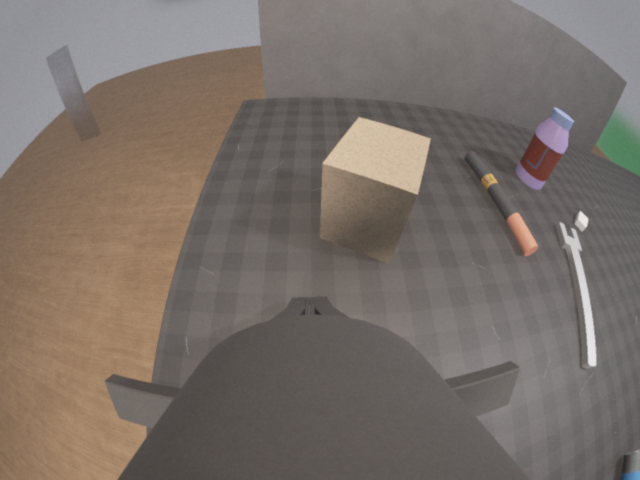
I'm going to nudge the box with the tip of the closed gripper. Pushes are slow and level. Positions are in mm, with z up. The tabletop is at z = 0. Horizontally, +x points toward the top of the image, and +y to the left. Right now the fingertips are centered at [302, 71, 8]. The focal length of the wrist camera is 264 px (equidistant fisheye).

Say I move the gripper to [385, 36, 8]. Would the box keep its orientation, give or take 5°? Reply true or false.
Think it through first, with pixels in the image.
The push goes from [309, 307] to [354, 210].
In the image, it goes mostly up.
The center of mass is at [375, 188]. Projected to the push's height, it's at [369, 213].
The push's line passes left of the center of mass.
Pushing up, left of the center of mass, turns it clockwise.
Answer: false
